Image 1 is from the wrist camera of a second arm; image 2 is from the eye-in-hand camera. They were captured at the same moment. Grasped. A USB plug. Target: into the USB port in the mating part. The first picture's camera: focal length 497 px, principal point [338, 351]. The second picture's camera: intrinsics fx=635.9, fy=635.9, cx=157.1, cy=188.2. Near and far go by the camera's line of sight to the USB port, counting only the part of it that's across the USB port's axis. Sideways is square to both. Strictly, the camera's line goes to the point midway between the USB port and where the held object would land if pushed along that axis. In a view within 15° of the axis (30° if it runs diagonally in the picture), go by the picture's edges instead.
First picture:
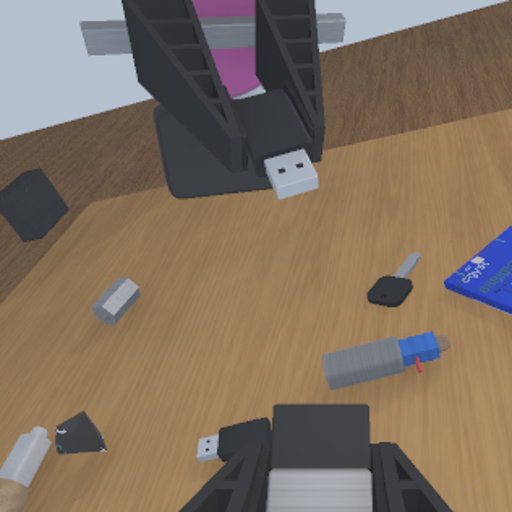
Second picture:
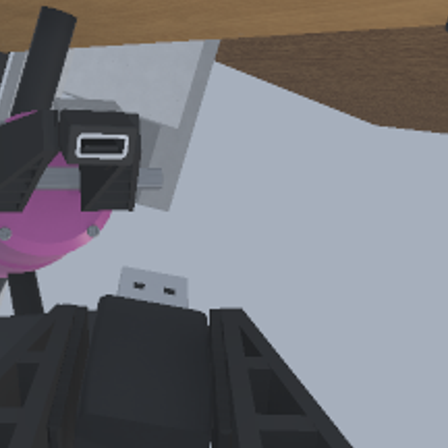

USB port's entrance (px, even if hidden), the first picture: [322, 414]
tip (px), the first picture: [298, 188]
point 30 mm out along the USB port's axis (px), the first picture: [324, 296]
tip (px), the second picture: [153, 281]
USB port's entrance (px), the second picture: [102, 146]
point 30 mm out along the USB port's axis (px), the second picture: [134, 194]
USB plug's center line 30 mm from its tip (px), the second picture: [145, 398]
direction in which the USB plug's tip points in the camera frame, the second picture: [0.03, -0.40, 0.91]
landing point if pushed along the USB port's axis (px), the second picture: [75, 144]
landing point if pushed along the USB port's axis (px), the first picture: [285, 415]
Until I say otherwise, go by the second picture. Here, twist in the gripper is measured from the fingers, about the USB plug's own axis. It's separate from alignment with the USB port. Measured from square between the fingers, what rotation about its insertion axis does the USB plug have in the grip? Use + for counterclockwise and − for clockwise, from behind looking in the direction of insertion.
-11°
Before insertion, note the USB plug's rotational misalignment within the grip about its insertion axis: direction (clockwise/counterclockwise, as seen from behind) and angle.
Clockwise, 11°
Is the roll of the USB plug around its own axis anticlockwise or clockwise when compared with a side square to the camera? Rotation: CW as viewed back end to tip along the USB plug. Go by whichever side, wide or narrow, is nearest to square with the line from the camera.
clockwise
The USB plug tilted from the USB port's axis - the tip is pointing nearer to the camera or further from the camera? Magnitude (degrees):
further, 12 deg
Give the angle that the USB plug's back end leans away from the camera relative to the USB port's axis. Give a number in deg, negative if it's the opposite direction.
-12
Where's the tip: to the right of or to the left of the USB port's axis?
left
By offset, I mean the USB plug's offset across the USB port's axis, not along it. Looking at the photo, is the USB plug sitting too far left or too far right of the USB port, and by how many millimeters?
Too far left, 6.1 mm
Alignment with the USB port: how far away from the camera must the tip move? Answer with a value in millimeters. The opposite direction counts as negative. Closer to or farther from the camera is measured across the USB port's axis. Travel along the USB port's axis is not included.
4.7
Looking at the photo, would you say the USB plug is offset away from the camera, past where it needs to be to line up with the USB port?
No
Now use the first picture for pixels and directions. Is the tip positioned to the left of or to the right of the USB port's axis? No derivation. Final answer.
left
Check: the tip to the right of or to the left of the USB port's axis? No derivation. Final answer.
left
